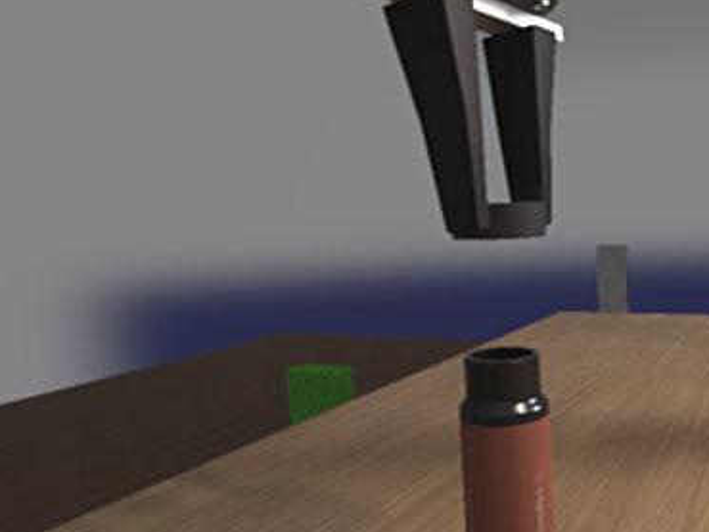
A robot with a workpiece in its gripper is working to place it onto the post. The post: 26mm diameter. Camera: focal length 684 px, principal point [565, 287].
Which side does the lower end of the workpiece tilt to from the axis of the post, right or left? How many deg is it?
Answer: 0 degrees
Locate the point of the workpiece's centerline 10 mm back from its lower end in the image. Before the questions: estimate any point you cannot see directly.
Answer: [498, 207]
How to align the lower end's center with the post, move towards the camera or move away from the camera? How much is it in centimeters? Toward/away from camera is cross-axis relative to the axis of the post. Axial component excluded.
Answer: Can't tell exactly from this view: somewhere between 1.1 cm towards and 0.2 cm away. A closer look or another angle would help.
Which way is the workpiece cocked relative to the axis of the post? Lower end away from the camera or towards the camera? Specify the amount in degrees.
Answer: 0 degrees
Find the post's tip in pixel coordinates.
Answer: [501, 353]
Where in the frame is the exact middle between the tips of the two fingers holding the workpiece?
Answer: [503, 229]
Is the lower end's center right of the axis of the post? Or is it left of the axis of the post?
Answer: right
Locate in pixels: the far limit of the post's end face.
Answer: [501, 346]
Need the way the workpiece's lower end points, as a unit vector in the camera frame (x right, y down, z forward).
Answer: [0.04, 0.99, 0.12]
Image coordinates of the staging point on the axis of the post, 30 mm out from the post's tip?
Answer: [497, 267]
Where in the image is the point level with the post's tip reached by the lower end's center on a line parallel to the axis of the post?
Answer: [505, 353]
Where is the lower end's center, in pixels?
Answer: [499, 237]
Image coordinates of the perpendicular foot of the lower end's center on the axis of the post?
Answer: [496, 237]
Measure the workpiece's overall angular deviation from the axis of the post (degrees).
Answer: 0
